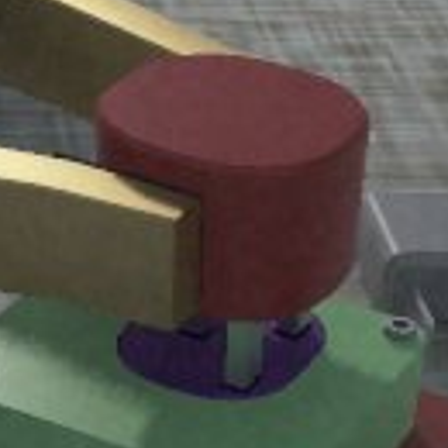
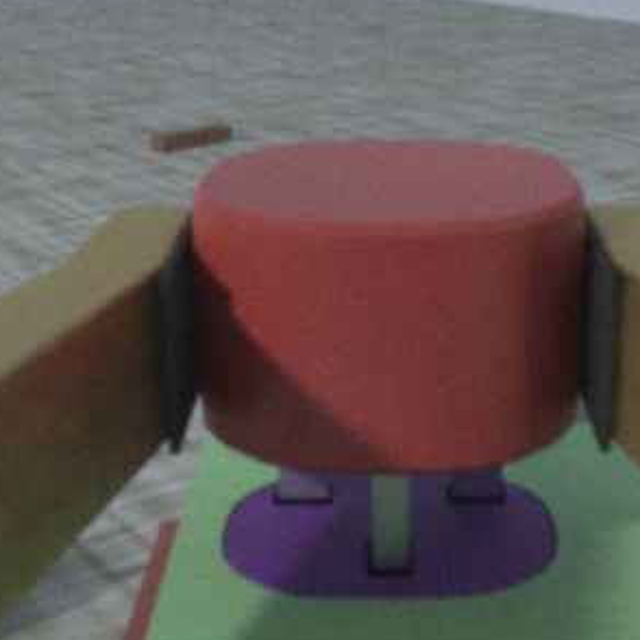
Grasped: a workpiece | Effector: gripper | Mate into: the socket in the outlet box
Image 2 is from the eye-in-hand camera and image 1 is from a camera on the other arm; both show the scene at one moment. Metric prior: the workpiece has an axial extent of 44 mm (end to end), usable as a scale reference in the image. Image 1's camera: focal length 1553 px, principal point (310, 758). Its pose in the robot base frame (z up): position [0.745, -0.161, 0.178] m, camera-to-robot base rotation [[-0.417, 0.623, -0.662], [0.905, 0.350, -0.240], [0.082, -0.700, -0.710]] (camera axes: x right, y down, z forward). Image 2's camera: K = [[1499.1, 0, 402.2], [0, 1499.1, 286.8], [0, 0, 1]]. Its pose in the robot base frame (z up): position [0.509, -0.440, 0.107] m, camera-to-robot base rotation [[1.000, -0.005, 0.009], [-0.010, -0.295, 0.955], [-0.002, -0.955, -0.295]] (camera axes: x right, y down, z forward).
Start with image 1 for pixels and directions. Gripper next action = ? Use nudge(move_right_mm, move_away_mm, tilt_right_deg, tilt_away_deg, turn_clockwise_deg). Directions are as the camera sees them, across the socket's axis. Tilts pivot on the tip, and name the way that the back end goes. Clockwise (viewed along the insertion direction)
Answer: nudge(-0.1, 0.2, 0, 0, 0)
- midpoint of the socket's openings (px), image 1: (222, 339)
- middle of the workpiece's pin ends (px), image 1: (223, 338)
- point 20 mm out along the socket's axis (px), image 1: (227, 239)
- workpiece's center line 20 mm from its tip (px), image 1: (228, 239)
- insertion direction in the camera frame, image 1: [-0.08, 0.70, 0.71]
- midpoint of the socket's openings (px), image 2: (389, 528)
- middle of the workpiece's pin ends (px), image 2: (390, 526)
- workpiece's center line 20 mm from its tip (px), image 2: (389, 372)
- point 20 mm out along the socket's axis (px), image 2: (389, 374)
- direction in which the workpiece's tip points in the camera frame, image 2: [0.00, 0.96, 0.30]
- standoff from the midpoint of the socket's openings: 0.2 mm
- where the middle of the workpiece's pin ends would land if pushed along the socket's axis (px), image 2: (390, 527)
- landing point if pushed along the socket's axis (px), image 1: (223, 339)
